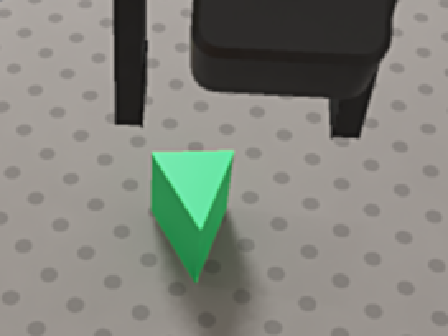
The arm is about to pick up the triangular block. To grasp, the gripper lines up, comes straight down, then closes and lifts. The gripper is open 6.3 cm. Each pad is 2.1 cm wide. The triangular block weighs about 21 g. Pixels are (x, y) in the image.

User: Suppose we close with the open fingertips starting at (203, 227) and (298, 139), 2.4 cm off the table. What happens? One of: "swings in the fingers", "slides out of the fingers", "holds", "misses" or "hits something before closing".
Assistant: hits something before closing
